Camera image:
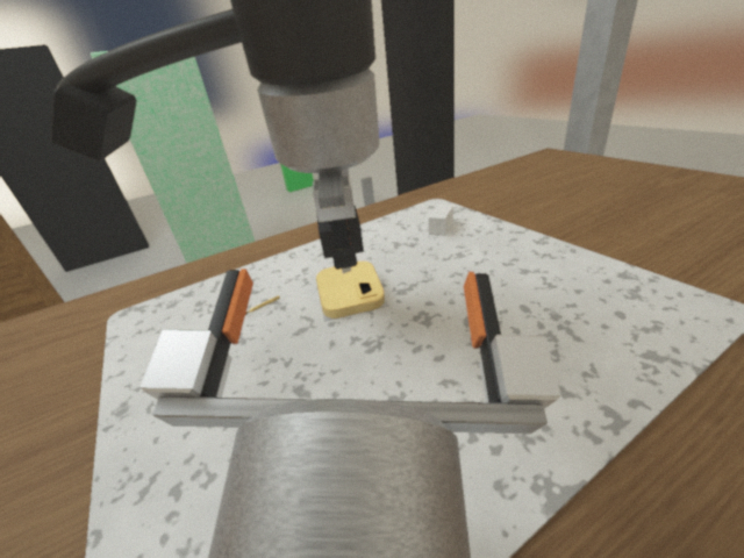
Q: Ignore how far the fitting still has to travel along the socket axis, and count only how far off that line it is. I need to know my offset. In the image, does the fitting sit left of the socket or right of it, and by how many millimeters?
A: Left of it, 12.6 mm
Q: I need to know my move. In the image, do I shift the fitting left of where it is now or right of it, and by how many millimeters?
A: Right of it, 12.6 mm
